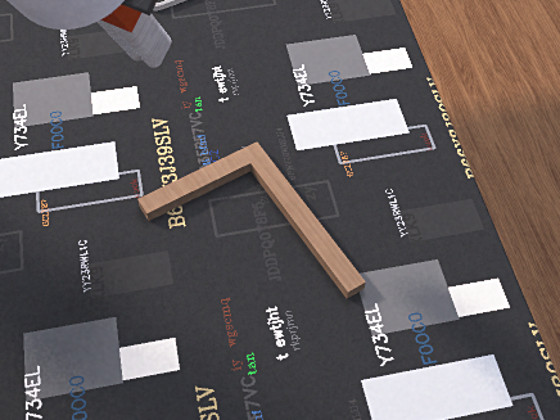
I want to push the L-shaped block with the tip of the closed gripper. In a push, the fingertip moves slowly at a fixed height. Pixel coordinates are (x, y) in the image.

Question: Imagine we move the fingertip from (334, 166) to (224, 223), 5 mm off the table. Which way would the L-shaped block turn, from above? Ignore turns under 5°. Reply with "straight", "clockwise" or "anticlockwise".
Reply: straight
